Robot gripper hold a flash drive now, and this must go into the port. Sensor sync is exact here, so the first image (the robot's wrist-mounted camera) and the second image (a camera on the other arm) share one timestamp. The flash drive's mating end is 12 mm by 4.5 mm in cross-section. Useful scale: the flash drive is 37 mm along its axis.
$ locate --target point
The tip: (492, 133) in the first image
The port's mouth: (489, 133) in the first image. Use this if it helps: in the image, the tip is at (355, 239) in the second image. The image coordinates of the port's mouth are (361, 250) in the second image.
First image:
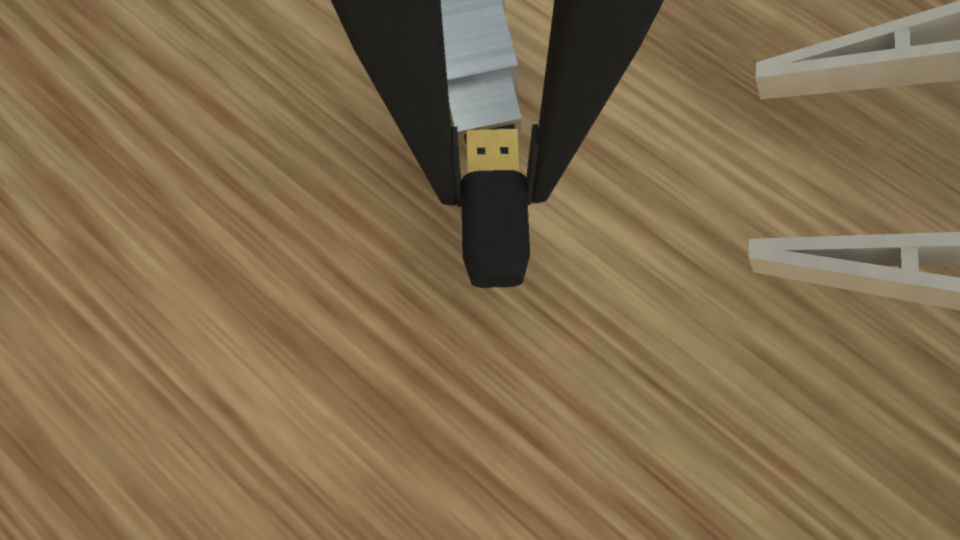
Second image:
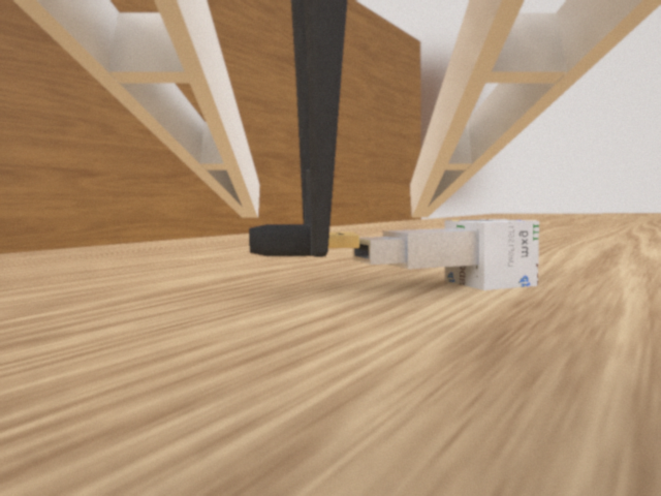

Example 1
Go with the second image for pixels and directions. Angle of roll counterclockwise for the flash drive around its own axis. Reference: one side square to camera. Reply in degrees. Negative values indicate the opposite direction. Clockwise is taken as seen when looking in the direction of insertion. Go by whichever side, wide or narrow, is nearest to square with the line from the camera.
-6

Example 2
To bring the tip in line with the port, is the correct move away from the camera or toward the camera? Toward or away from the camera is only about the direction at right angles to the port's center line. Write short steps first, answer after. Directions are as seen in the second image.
The second image: tip at (355, 239), port at (361, 250)
The first image: tip at (492, 133), port at (489, 133)
Let g be the gap along the axis, d the offset away from the second image's camera, and s the offset downward in the second image
s ≈ -4.0 mm
In the second image it looks 1.9 mm out along the axis: 0.92 g + 0.4 d = 1.9
In the first image it looks 0.6 mm across the axis (right is positive): -1.0 d + 0.01 s = 0.6
Solving: g = 2.3 mm, d = -0.6 mm
Final answer: Away

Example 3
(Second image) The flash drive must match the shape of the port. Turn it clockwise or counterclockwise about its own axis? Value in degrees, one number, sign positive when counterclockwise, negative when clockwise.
+2

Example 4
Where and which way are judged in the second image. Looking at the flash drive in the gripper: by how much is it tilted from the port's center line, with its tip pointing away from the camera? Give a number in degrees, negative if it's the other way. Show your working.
Tip at (355, 239)
30 mm back along its center line: (269, 240)
If it were straight, that would be at (271, 243)
The difference has a component of 3.8 px away from the camera
At about 0.72 px/mm, that's 3.8 / 0.72 = 5.3 mm
Its tail end leans asin(5.3 / 30) = 10° that way, so its tip points toward the camera
Final answer: -10

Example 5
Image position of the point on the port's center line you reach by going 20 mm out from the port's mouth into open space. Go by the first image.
(507, 208)

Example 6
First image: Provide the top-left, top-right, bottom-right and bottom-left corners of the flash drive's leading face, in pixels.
(466, 129), (518, 128), (517, 137), (466, 139)

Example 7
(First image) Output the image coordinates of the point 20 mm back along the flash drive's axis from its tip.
(494, 212)

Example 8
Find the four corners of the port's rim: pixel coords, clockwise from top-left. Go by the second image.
(354, 242), (368, 244), (368, 259), (354, 256)

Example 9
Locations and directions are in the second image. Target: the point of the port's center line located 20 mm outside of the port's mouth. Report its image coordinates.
(307, 253)

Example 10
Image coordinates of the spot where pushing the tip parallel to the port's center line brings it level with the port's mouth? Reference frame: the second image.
(361, 239)

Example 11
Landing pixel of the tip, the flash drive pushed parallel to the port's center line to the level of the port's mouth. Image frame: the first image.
(490, 125)
